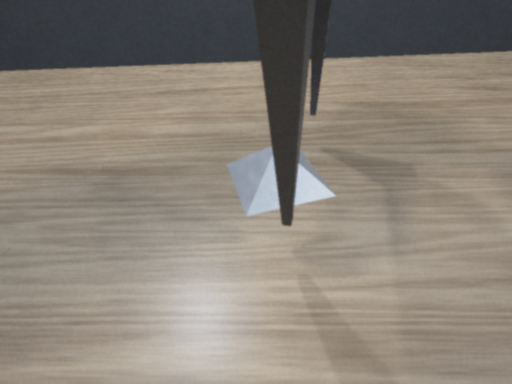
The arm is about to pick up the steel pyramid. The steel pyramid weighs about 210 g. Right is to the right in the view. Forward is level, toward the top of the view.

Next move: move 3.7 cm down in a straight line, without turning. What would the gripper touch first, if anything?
The table
